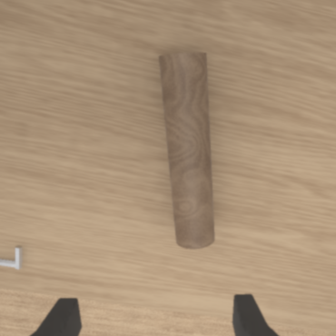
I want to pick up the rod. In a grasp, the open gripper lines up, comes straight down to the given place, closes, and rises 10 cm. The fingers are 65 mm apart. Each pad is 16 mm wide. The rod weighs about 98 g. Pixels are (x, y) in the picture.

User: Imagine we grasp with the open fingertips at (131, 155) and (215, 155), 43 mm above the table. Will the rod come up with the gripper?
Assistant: No.
